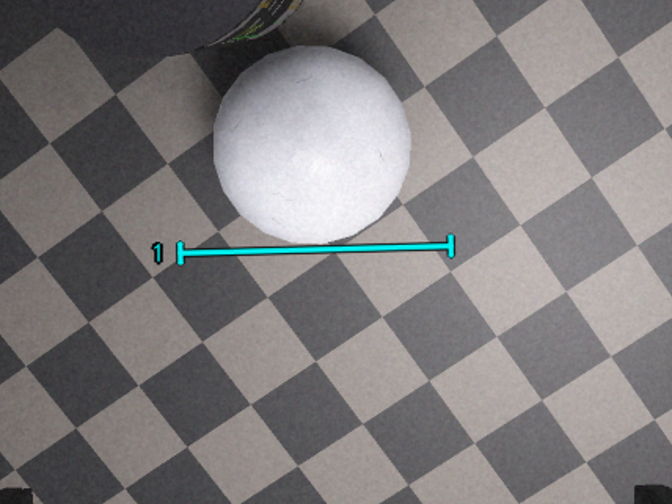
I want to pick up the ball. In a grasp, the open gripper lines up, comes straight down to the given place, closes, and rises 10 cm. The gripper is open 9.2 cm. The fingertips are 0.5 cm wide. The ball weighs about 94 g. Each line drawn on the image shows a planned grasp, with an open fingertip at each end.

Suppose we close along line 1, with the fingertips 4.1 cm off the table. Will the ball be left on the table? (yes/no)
yes
